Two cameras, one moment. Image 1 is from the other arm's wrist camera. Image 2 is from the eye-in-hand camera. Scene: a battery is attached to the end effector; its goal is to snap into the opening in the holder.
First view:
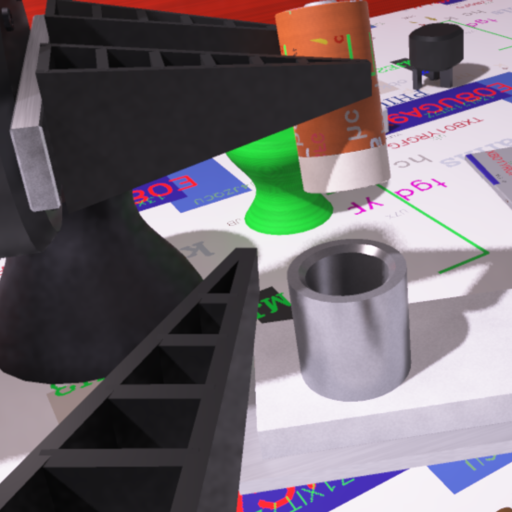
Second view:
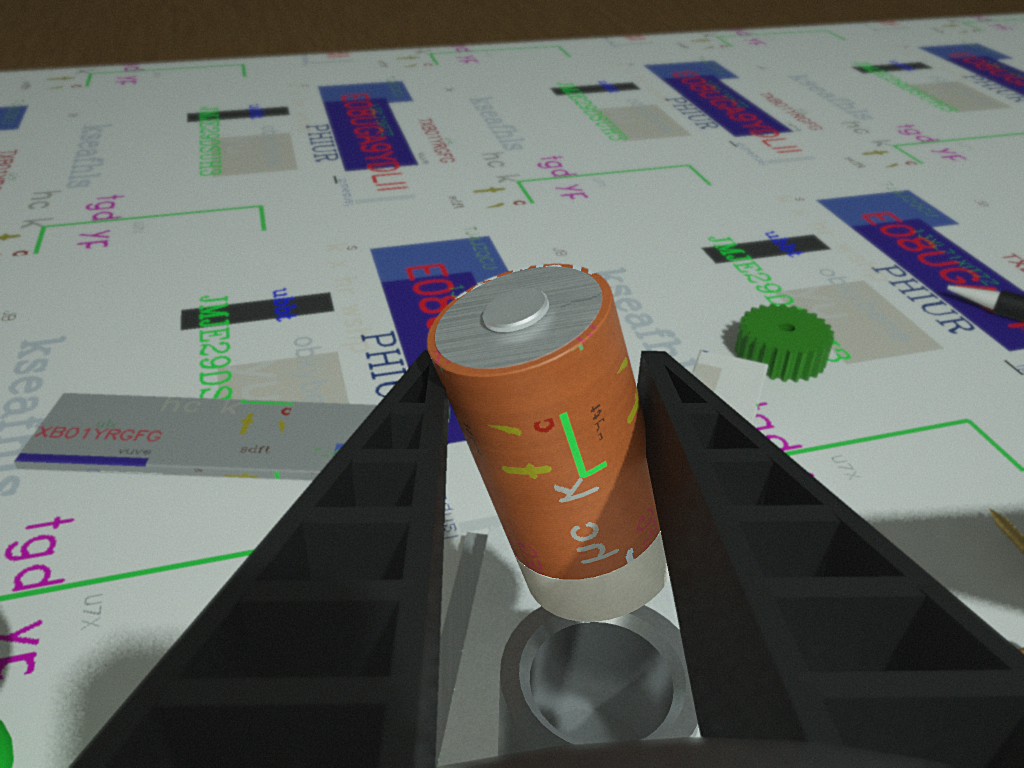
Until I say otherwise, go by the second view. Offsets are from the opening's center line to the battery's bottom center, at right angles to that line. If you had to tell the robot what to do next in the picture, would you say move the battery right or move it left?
I'd say move it right.
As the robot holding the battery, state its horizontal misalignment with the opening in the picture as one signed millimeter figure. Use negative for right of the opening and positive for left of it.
+3.0 mm
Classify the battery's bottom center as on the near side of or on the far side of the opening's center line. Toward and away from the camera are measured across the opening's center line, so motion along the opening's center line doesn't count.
far side
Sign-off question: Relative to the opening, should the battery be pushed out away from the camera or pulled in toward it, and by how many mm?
In toward the camera, 2.7 mm
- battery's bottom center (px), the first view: (347, 184)
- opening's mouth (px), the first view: (346, 268)
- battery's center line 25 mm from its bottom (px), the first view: (334, 98)
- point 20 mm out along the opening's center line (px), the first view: (341, 211)
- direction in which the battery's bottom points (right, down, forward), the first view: [0.14, 0.95, 0.26]
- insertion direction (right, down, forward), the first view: [0.07, 0.84, 0.54]
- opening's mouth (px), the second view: (602, 673)
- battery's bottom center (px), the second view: (600, 558)
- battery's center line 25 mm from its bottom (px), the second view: (563, 449)
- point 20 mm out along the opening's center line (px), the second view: (612, 602)
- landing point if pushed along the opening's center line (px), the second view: (587, 658)
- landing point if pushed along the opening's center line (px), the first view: (354, 262)
